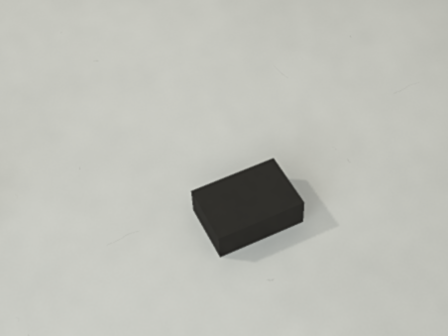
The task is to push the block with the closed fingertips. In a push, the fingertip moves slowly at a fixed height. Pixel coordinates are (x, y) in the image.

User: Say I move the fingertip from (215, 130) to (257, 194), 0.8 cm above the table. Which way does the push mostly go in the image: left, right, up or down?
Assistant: down

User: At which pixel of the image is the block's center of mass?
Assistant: (247, 206)

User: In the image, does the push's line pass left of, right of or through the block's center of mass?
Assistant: Right of it

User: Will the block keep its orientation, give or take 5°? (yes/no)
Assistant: no
